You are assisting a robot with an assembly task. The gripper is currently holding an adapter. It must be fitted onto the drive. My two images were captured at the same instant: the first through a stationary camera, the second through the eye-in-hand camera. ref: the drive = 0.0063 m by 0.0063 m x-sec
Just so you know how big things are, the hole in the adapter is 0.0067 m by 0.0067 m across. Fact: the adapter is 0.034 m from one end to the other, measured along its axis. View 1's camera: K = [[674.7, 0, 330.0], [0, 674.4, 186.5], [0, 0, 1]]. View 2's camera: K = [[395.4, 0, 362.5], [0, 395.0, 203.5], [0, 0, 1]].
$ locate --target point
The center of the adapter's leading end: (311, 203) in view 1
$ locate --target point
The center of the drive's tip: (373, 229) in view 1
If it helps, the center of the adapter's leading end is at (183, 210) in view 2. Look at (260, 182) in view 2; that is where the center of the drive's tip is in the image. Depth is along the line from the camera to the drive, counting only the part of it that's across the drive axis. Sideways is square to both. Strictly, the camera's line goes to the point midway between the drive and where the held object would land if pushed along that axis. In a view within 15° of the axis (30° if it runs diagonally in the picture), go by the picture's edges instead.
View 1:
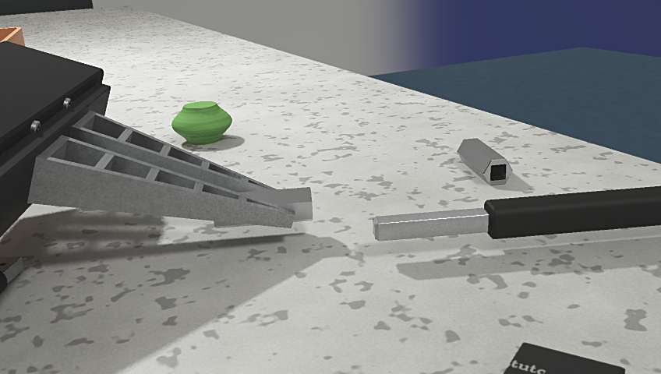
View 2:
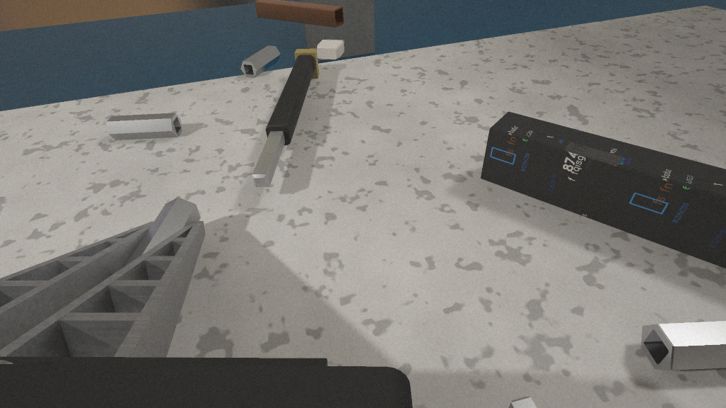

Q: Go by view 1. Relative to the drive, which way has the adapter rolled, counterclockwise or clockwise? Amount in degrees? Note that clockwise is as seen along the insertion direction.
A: 28° counterclockwise
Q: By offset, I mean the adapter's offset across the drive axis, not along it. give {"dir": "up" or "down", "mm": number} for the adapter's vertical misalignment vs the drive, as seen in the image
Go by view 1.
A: {"dir": "up", "mm": 10}
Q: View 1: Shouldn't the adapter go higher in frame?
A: No
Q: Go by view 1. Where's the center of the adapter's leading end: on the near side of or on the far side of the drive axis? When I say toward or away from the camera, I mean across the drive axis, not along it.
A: far side
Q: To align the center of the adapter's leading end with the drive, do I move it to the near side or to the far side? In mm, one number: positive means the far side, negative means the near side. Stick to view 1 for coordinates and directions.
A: -22
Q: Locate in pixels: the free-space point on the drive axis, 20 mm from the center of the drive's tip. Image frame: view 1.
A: (311, 234)
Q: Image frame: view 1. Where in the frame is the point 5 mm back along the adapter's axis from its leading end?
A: (297, 205)
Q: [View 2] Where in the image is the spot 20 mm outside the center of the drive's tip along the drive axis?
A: (247, 214)
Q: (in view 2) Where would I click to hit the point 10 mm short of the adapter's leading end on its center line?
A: (172, 228)
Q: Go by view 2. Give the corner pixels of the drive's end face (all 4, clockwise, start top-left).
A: (252, 177), (265, 176), (267, 187), (255, 187)
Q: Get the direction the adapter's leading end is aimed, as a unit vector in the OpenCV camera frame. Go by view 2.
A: [0.03, -0.63, 0.77]
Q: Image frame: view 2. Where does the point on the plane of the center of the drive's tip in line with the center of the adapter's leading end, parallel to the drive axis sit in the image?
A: (200, 180)
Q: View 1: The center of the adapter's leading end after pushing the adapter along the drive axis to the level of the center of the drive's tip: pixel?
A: (363, 199)
